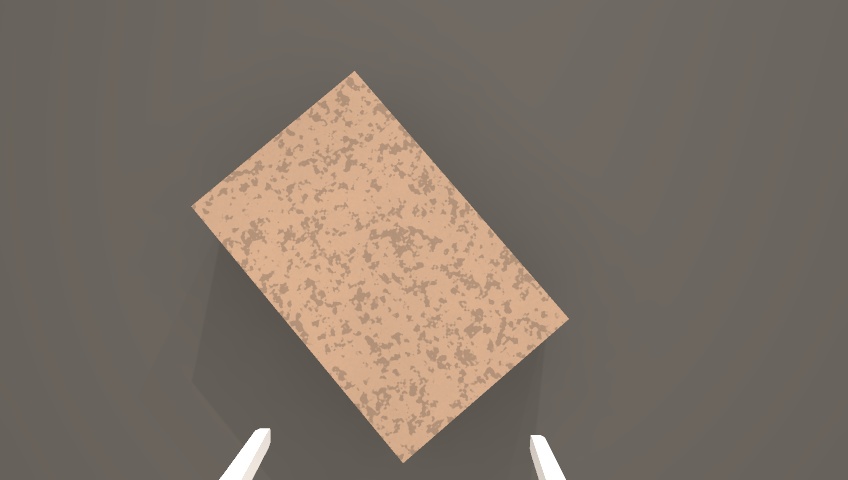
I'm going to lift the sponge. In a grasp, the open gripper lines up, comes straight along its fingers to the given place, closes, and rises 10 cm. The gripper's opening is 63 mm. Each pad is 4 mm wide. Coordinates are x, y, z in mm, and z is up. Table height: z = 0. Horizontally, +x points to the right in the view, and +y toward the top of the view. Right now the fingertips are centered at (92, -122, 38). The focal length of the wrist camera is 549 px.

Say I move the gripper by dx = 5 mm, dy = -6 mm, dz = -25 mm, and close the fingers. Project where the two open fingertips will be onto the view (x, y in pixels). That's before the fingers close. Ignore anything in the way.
(312, 431) and (531, 436)

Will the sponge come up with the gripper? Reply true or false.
false

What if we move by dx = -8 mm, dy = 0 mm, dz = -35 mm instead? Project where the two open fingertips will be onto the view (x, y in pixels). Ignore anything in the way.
(278, 403) and (484, 407)

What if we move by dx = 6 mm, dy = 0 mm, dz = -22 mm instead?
(312, 413) and (536, 418)
